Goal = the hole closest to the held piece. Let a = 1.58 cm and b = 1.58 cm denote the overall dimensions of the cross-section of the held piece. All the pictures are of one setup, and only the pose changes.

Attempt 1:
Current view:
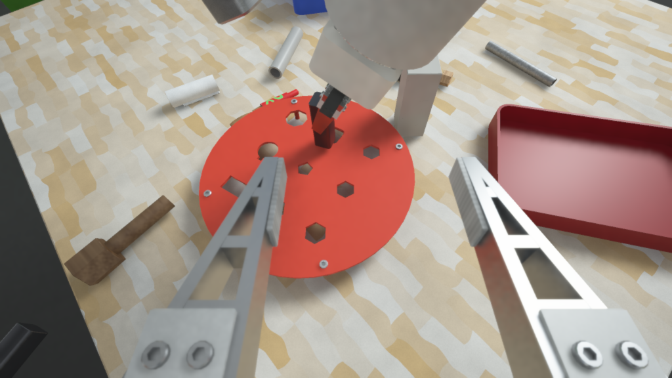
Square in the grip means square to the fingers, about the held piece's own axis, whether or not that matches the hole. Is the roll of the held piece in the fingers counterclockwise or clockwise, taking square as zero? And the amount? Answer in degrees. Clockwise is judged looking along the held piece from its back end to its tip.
4° counterclockwise
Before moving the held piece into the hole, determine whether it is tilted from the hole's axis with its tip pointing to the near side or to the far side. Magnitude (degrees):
0°
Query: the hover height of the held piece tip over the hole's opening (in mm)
4

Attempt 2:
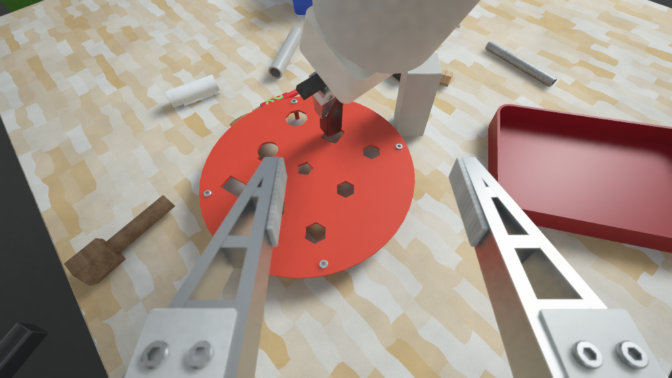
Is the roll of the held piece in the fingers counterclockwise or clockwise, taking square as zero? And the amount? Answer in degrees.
8° clockwise
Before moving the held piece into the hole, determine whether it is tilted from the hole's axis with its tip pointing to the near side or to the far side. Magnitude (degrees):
1° to the far side
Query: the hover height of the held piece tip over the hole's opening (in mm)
9

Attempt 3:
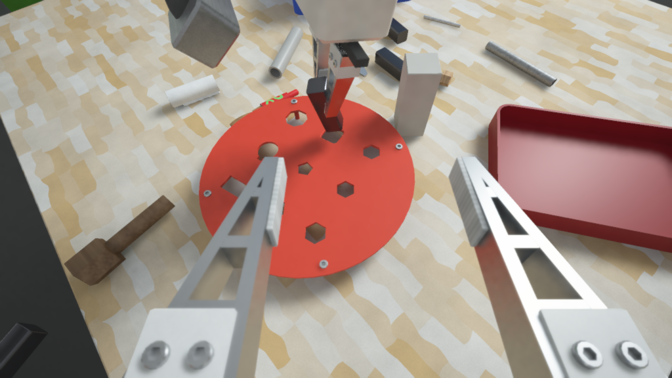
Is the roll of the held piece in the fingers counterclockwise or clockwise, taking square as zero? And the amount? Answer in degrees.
26° clockwise
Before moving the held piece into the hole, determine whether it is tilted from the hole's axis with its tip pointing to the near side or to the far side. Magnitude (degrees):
3° to the far side
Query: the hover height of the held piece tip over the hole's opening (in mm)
14

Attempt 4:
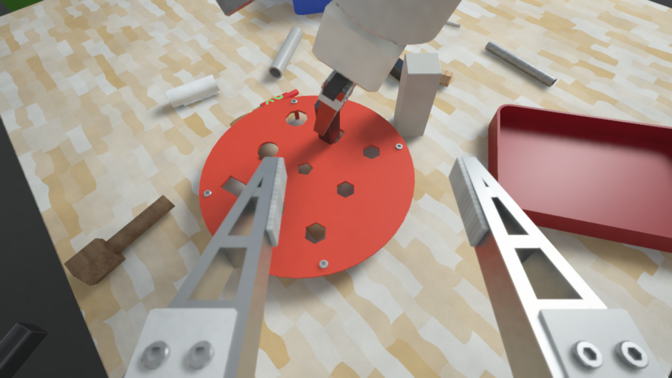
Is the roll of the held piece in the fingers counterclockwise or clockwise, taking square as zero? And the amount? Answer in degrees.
8° clockwise
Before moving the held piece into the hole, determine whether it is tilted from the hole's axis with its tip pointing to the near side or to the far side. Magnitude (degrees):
12° to the far side
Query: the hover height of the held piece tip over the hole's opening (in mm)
3

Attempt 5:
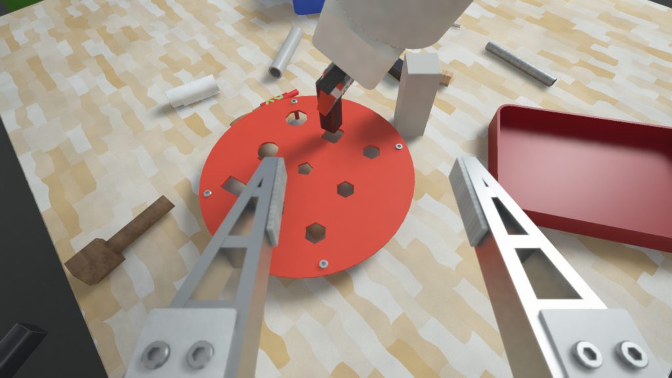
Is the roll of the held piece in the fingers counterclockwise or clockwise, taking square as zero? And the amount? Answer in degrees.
0°
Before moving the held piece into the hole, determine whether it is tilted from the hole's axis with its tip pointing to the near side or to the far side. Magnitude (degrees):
0°
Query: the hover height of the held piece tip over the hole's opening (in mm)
12

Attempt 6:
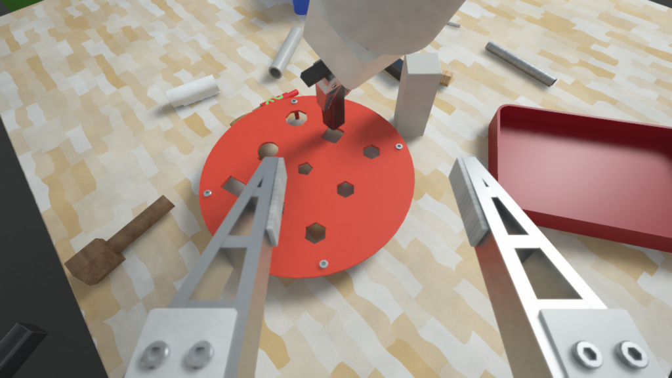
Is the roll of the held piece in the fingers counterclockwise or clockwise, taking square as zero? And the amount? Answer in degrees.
0°
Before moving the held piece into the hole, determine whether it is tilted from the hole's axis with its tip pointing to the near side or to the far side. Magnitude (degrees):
1° to the near side
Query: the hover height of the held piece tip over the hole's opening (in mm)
12

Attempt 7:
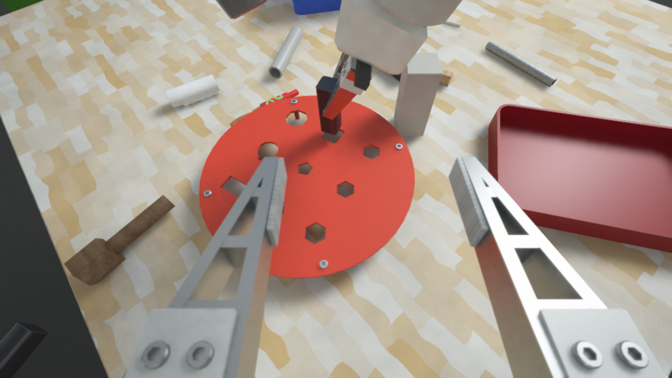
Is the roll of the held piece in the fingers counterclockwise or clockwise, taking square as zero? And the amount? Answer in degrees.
16° clockwise
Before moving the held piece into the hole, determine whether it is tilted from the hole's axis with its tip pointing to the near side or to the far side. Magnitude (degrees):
0°
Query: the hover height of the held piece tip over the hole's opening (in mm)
9

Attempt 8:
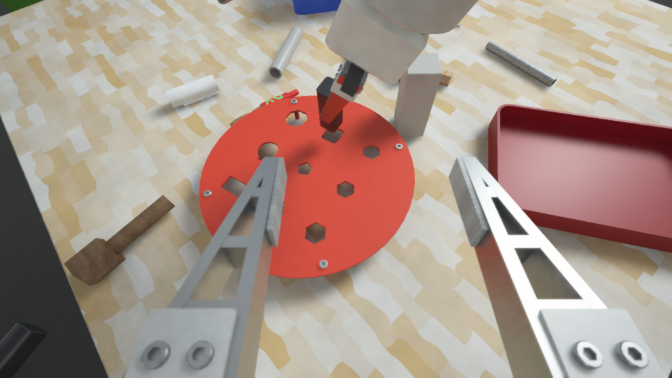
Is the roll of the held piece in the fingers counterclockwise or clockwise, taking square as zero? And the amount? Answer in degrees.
16° clockwise
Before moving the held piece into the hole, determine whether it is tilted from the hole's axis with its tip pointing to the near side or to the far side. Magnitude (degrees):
12° to the far side
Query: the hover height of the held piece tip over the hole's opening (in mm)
19
